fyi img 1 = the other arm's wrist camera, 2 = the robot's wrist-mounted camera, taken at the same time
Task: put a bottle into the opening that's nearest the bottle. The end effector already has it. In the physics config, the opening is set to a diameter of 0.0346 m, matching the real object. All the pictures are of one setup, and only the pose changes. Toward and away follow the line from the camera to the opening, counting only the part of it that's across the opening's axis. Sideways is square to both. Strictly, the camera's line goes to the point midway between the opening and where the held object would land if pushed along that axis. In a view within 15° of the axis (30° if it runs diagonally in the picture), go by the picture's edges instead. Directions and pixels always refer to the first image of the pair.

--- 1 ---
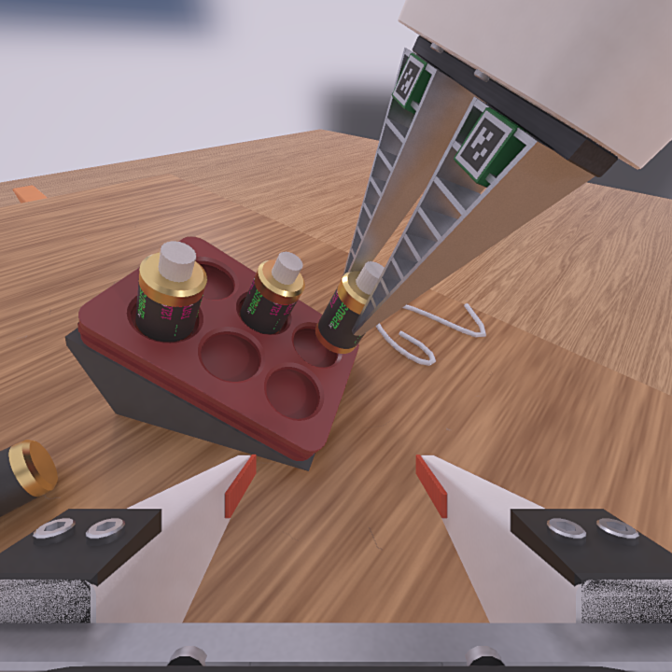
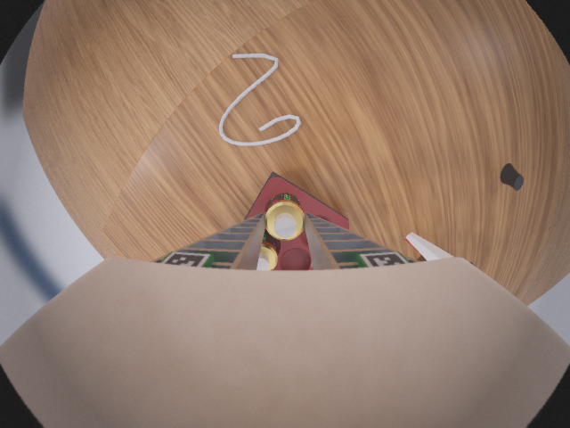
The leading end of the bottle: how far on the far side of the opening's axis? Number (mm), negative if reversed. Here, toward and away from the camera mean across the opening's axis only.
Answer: 4
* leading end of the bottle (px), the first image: (335, 337)
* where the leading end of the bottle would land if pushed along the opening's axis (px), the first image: (327, 346)
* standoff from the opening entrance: 11 mm

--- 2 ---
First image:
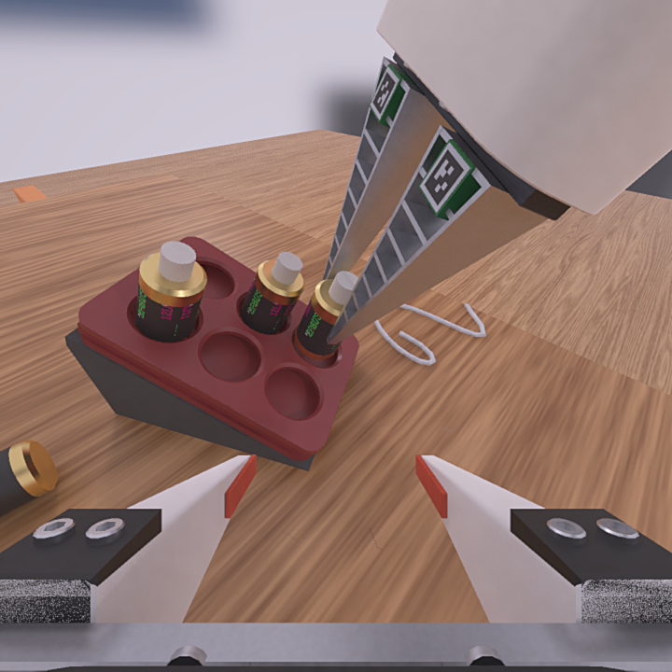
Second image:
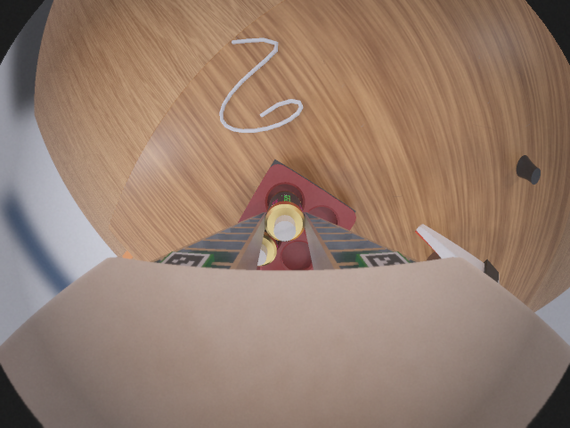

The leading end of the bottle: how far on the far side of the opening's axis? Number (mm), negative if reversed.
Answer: -2
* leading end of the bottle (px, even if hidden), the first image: (315, 342)
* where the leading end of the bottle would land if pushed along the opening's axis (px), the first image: (314, 344)
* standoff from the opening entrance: 2 mm

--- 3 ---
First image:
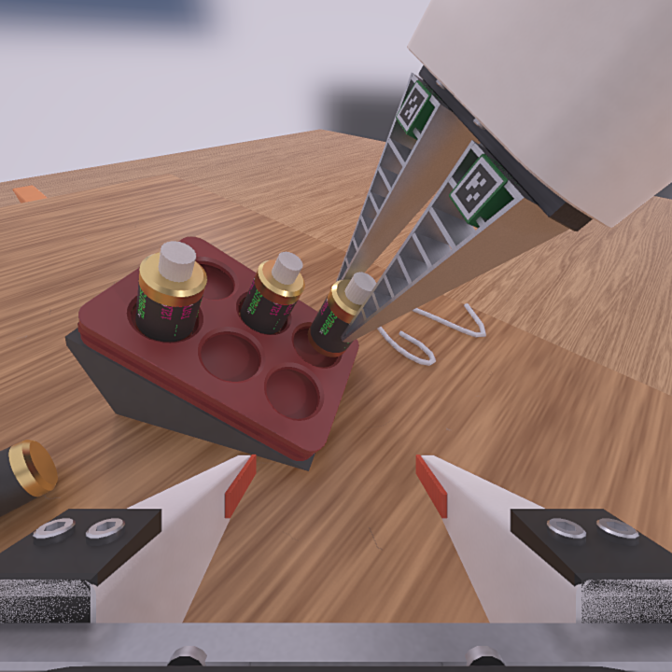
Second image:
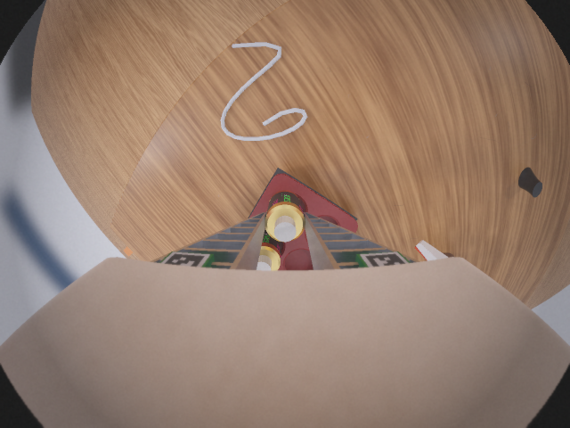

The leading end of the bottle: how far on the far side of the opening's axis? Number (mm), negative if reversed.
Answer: 7
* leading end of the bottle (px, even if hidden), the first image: (326, 340)
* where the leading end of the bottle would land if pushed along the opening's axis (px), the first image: (326, 341)
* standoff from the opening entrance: 1 mm

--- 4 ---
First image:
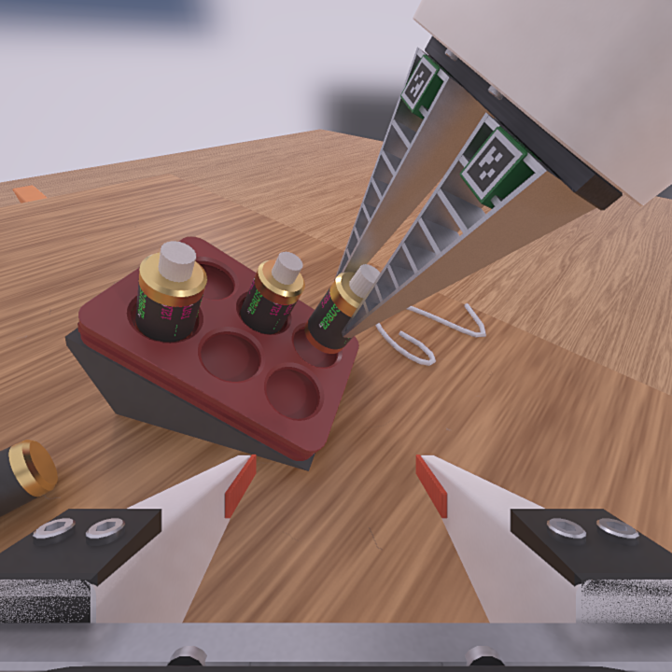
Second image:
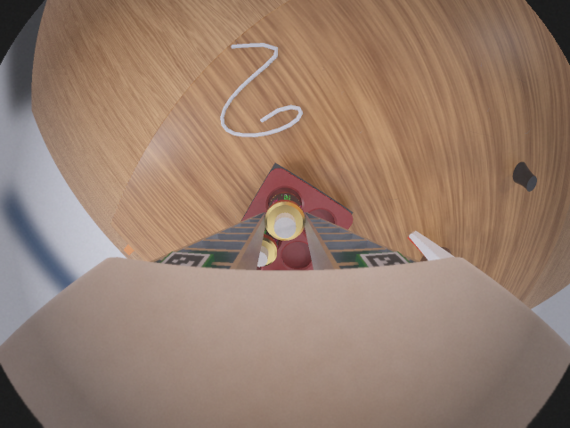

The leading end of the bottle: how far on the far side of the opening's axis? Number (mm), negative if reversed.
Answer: 0
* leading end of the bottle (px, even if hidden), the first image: (323, 336)
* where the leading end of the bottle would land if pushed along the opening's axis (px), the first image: (317, 344)
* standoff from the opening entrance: 10 mm
